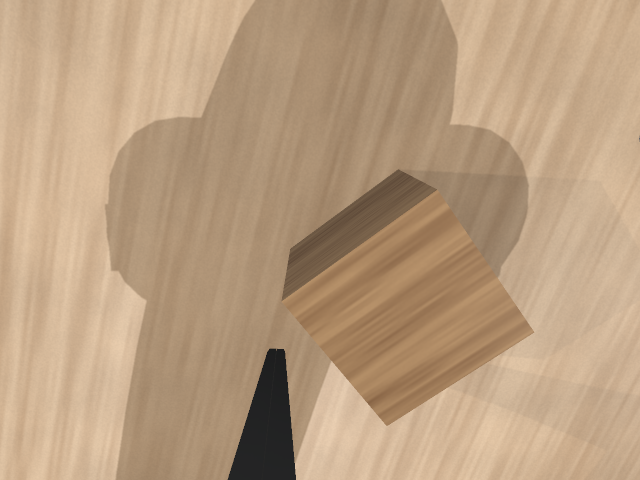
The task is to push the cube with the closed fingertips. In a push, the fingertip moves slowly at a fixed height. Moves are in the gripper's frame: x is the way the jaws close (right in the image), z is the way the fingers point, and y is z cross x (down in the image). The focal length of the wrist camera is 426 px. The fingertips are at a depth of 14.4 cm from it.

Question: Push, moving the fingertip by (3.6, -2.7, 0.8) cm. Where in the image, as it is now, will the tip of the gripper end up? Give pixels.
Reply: (387, 274)

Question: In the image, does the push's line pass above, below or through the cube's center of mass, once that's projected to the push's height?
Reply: Through it

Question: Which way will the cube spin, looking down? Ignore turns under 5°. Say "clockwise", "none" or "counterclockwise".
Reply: none

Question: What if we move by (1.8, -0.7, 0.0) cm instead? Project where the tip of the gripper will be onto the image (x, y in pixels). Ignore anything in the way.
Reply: (332, 338)

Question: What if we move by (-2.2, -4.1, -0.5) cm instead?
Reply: (193, 258)
